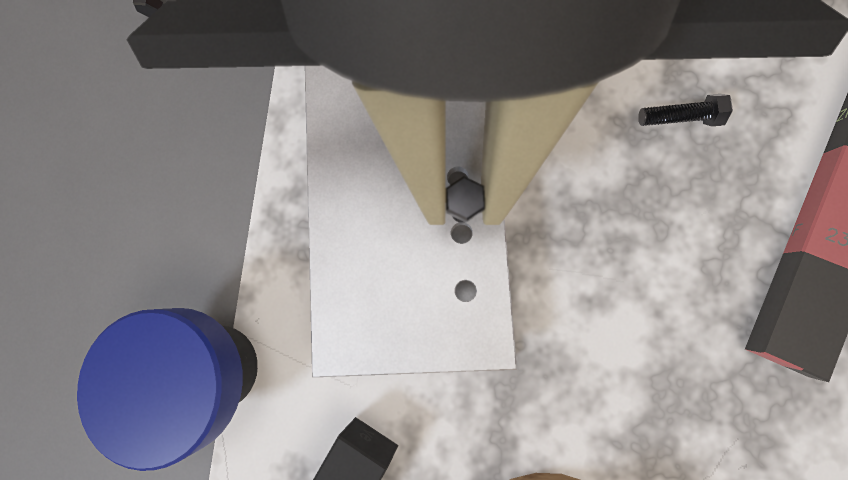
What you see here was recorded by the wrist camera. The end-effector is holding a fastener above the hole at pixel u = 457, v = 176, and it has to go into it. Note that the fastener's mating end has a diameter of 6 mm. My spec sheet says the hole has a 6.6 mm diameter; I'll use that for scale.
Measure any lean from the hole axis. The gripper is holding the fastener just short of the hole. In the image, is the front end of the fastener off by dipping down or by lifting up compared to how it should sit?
up
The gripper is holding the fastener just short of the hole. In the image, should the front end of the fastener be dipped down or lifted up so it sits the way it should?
down
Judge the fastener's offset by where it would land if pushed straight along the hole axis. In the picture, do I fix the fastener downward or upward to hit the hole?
Fix it upward in the picture.
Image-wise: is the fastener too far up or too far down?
Too far down
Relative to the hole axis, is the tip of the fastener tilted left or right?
left
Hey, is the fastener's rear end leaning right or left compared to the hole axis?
right
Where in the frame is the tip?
(461, 213)
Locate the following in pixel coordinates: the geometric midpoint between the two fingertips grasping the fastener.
(463, 206)
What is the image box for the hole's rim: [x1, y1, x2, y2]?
[446, 166, 468, 187]
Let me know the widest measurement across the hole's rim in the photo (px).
22 px
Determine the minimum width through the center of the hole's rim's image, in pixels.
21 px
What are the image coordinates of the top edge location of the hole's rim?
(457, 166)
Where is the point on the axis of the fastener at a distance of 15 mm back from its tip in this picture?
(463, 205)
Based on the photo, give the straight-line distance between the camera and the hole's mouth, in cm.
13.2 cm
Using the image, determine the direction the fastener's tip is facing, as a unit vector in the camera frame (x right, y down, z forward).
[0.05, 0.08, 1.00]
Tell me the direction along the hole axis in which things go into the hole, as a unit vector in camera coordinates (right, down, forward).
[0.11, 0.12, 0.99]
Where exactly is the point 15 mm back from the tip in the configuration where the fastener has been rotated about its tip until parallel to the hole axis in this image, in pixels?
(460, 202)
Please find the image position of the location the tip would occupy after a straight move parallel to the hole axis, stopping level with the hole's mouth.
(461, 214)
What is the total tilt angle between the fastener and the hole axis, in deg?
4.4°
